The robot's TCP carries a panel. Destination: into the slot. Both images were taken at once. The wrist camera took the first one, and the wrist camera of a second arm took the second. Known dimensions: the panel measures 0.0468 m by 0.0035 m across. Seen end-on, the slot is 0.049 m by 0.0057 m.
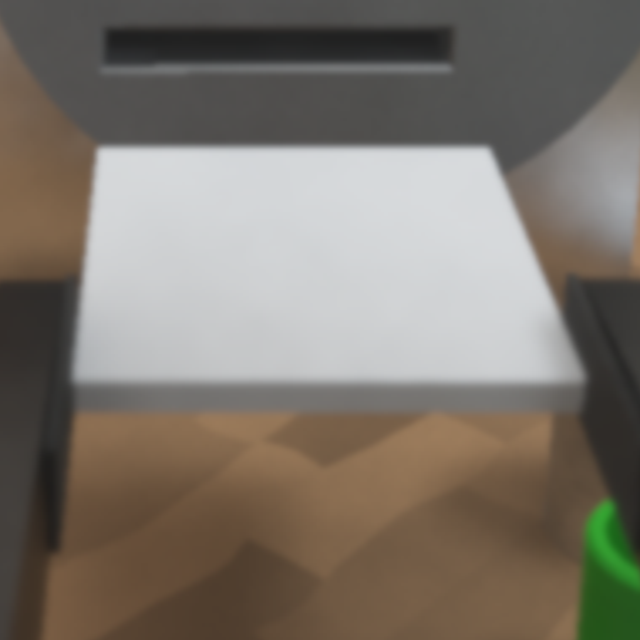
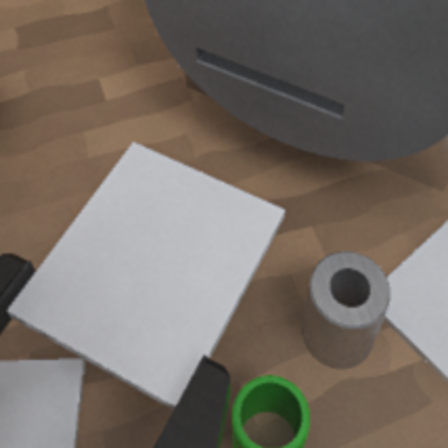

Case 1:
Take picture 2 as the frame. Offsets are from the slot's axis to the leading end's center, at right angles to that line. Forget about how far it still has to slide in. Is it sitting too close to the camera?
No
